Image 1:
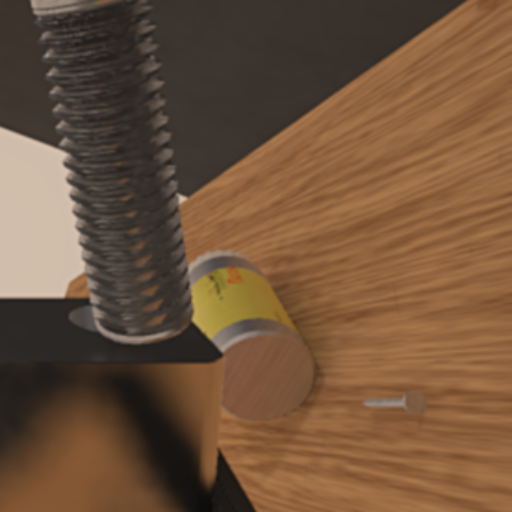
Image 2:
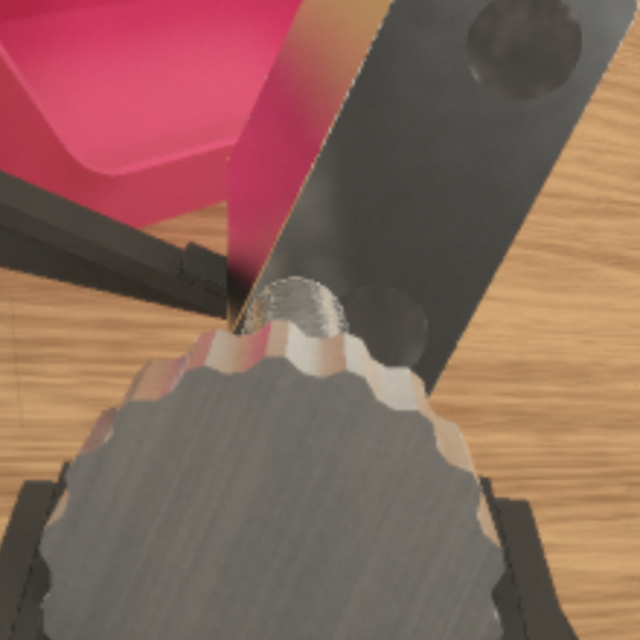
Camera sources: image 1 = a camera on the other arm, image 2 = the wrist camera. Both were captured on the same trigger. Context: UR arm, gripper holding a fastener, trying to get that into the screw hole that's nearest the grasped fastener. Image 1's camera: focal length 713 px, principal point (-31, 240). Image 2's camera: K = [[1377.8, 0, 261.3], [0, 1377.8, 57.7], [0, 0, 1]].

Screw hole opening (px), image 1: (117, 318)
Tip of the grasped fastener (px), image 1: (144, 318)
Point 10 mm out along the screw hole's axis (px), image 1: (119, 264)
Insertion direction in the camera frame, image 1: [0.00, 0.98, 0.21]
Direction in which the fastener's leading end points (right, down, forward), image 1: [0.24, 0.89, 0.38]
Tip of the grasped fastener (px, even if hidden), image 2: (296, 327)
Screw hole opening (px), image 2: (374, 334)
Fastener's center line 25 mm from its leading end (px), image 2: (292, 367)
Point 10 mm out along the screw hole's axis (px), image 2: (381, 367)
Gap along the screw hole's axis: 4 mm
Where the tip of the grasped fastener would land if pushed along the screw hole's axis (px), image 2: (294, 313)
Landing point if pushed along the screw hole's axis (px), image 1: (142, 344)

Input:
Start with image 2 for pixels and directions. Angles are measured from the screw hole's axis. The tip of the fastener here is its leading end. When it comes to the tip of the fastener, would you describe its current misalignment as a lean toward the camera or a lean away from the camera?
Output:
Away

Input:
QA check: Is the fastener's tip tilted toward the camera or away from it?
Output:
The tip is tilted 17° away from the camera.

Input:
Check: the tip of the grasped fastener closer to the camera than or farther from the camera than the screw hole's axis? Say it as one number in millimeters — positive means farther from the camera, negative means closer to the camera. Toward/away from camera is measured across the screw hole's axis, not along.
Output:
-6

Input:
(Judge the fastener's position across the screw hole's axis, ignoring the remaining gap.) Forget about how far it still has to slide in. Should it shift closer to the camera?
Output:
No

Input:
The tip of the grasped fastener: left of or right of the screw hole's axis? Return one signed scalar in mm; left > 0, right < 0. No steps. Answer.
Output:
+12

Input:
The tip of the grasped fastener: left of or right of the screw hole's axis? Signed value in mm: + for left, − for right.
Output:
+12

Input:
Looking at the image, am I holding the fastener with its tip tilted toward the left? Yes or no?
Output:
No

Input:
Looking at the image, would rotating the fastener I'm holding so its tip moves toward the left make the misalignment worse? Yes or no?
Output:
No

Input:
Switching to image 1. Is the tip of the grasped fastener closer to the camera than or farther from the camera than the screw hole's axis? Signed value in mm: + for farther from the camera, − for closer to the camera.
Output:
-12

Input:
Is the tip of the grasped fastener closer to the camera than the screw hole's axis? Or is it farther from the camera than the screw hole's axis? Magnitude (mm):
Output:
12 mm closer

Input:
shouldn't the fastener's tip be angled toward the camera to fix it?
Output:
yes

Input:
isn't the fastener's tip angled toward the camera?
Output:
no
